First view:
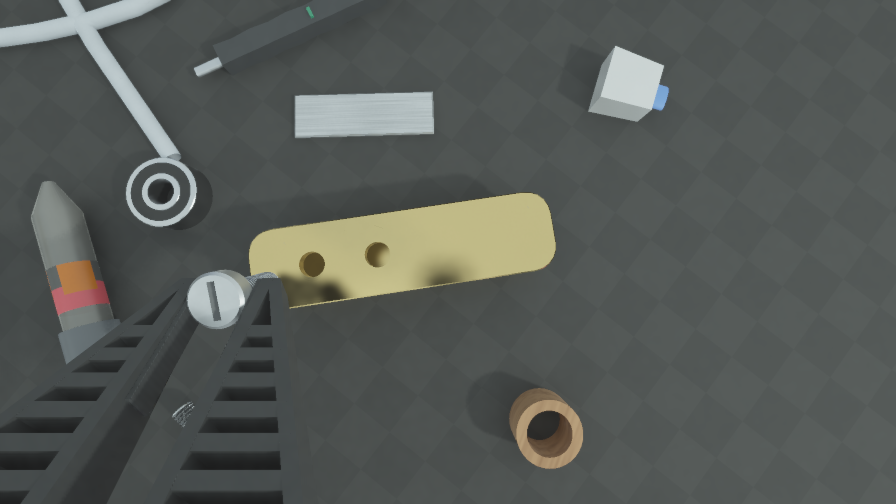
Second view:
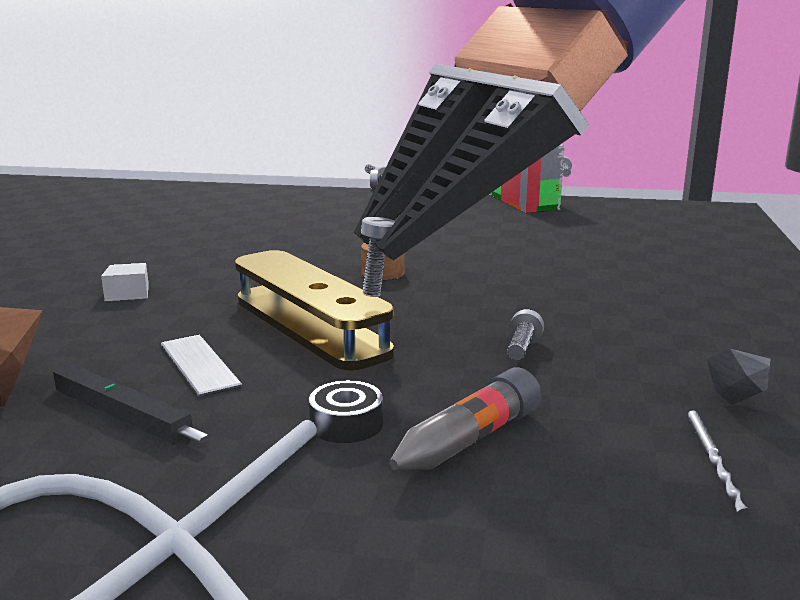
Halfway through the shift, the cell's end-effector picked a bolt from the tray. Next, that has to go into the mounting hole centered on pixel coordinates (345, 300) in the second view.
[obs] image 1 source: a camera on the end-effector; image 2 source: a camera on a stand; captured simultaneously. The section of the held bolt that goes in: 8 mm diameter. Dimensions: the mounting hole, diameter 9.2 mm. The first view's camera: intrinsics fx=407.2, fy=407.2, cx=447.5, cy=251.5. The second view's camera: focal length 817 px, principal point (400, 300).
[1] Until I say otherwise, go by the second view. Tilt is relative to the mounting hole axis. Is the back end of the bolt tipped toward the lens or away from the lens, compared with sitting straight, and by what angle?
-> Away from the lens, 3.0°
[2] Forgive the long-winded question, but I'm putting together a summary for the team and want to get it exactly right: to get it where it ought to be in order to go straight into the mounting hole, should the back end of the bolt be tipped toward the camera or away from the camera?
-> Toward
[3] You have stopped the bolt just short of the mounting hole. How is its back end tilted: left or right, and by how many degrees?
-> Right, 7.7°
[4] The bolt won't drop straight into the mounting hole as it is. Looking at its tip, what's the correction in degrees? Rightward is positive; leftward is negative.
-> +7.7°
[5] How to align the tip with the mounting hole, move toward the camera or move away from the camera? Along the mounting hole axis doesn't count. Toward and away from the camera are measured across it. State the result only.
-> away
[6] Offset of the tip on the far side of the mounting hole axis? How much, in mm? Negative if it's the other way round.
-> -8.7
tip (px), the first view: (268, 282)
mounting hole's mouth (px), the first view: (311, 264)
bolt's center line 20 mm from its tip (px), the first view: (238, 292)
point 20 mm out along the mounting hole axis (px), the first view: (290, 261)
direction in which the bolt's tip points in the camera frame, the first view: [0.00, -0.07, 1.00]
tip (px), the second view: (371, 294)
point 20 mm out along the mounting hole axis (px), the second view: (344, 257)
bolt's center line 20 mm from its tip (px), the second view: (376, 249)
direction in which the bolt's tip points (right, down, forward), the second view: [-0.13, 0.95, 0.30]
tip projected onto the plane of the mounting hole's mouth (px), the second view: (371, 307)
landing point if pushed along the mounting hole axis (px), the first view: (276, 282)
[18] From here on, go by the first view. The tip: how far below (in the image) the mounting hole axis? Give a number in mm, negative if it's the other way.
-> 7.2
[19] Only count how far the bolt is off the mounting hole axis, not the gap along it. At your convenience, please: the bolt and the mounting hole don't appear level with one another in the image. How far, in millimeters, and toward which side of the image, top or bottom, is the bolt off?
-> Toward the bottom, 7.2 mm
